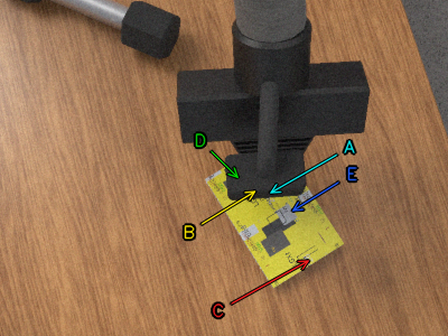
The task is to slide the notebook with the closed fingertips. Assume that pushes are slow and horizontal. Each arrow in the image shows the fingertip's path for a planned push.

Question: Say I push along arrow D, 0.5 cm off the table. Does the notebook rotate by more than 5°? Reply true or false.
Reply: false
